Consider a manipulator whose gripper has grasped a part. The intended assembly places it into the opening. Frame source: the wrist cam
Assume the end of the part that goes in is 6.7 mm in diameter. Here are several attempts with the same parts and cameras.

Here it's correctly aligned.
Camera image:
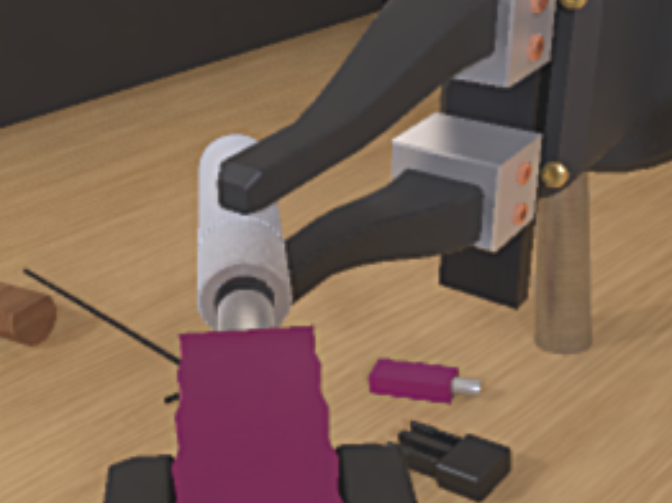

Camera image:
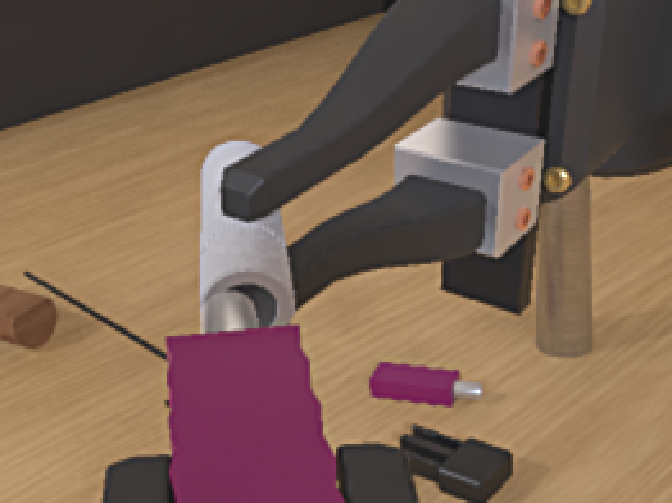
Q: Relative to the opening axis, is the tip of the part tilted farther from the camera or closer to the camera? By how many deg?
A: 0.0°
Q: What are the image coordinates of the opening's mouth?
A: x=247, y=309

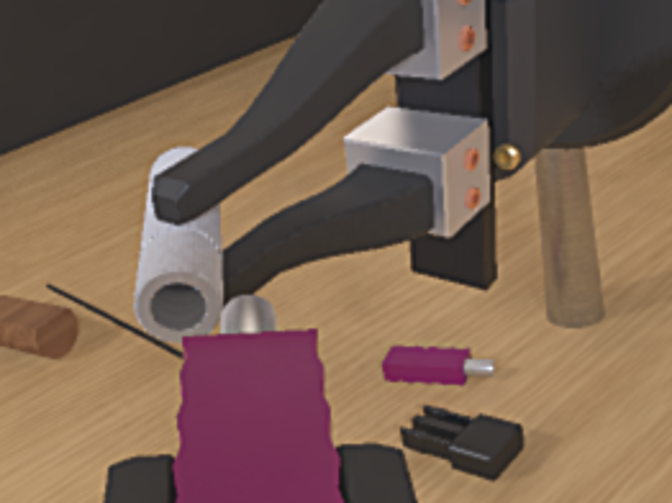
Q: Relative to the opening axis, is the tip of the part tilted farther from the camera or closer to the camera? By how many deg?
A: 1.6° farther
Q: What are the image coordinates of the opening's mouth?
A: x=178, y=307

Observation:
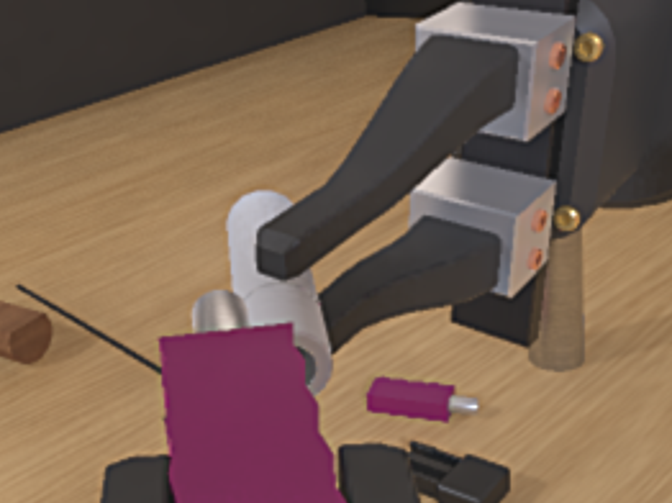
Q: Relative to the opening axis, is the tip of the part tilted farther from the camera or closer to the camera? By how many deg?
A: 0.6° closer
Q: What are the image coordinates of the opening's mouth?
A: x=287, y=370

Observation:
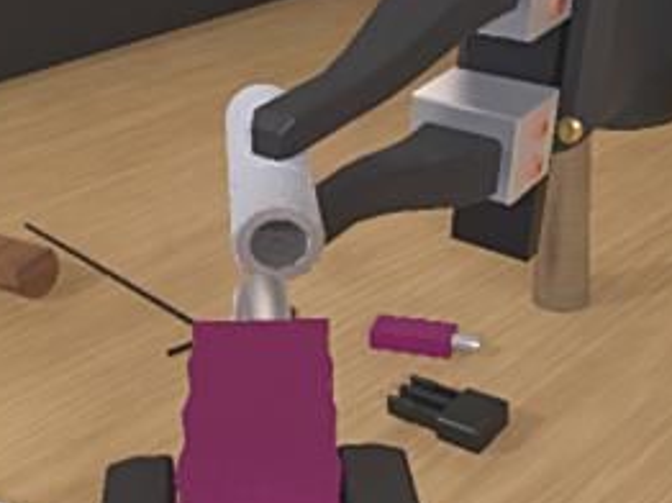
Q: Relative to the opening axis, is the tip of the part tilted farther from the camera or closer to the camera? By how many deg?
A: 1.7° closer
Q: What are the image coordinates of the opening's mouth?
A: x=278, y=245
